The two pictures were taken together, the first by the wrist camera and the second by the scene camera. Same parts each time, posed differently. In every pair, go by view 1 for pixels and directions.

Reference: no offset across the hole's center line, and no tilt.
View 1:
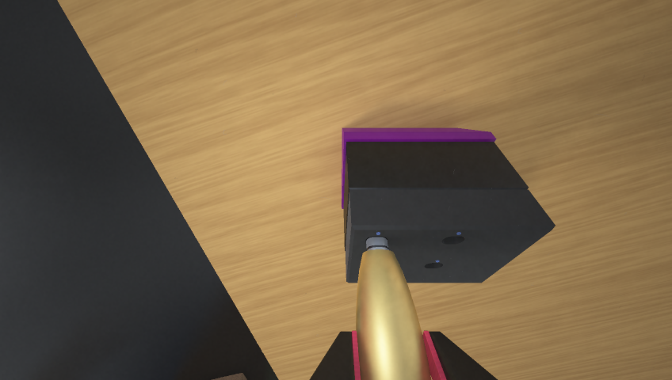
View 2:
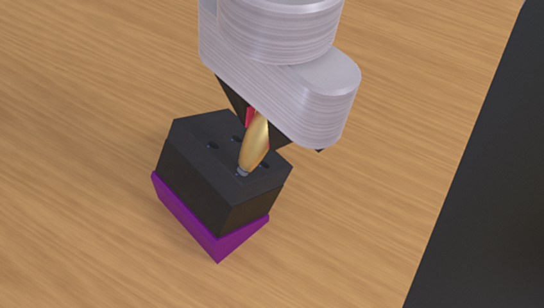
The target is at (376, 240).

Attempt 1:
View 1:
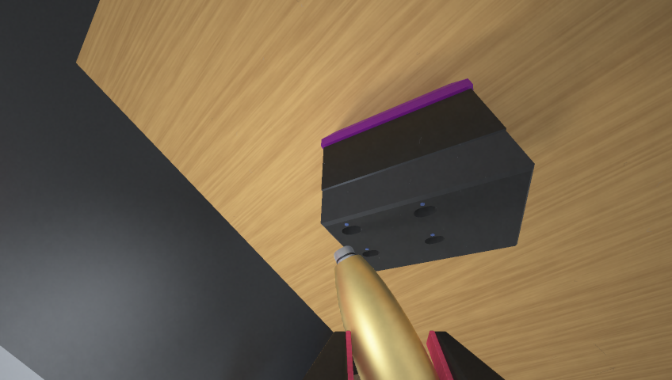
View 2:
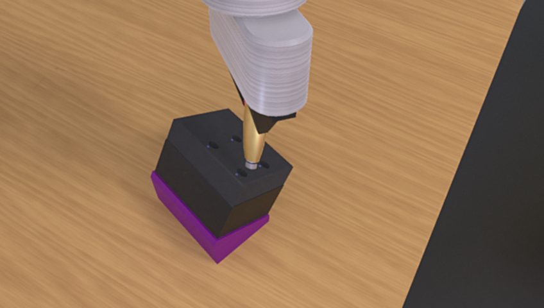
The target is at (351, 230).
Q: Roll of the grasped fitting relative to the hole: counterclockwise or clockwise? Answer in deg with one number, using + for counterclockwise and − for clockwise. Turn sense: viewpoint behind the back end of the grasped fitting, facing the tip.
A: -8

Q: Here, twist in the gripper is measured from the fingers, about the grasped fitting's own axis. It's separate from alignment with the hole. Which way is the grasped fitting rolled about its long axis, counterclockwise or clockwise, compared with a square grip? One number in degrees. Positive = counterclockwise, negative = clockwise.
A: 20
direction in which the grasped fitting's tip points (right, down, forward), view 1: [-0.33, -0.59, 0.74]

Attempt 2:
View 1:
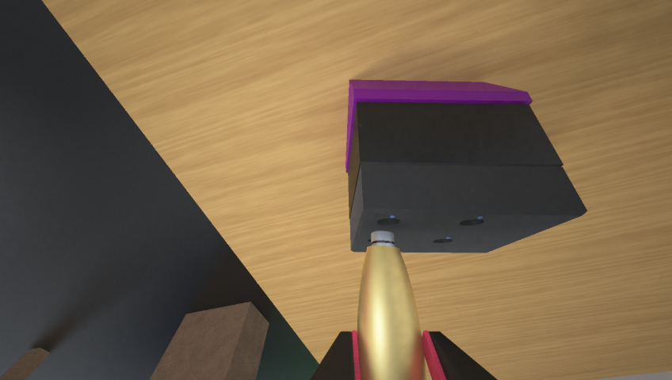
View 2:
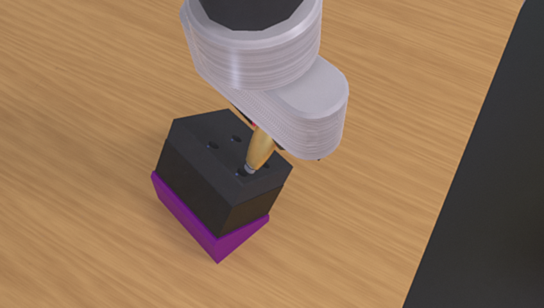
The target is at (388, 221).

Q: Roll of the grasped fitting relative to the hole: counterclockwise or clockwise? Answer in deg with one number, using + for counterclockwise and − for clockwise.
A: -8

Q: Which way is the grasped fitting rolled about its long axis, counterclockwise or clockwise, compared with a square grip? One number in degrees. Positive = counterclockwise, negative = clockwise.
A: -9
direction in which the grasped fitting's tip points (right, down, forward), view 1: [0.03, -0.87, 0.49]

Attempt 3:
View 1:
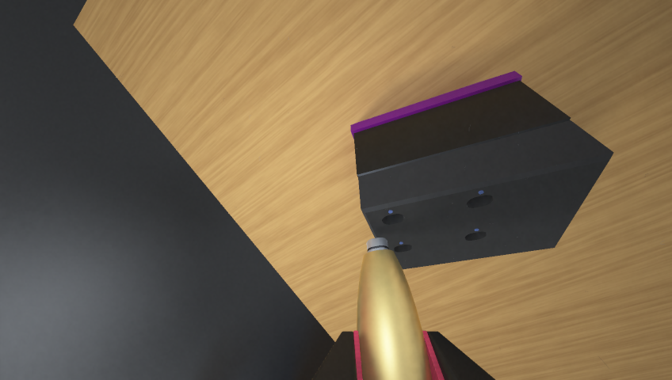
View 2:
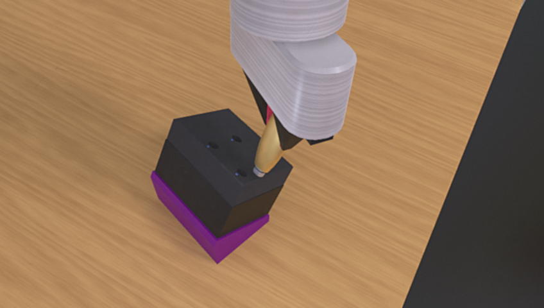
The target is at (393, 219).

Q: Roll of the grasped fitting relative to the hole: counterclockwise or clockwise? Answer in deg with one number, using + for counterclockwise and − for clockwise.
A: 1

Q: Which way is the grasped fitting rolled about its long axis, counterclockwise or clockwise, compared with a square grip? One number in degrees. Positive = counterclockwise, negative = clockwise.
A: 22
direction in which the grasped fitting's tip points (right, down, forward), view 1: [0.01, -0.73, 0.68]

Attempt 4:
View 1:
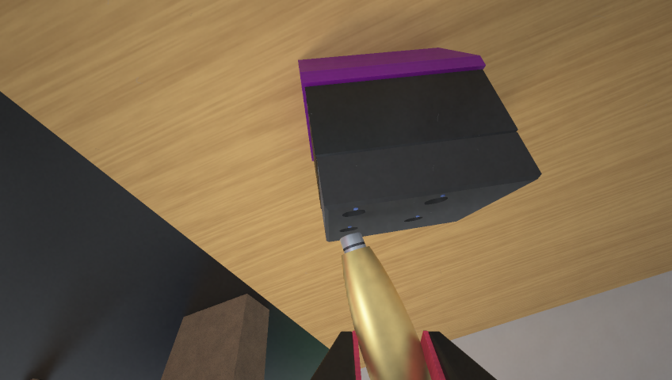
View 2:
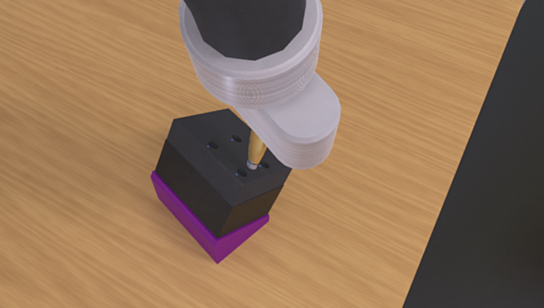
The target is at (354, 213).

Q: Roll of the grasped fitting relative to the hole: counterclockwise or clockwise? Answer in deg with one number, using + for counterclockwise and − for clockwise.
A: -28

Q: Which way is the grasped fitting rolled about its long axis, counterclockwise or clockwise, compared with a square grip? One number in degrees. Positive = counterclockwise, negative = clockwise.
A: -29
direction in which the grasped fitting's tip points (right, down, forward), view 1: [-0.33, -0.87, 0.37]
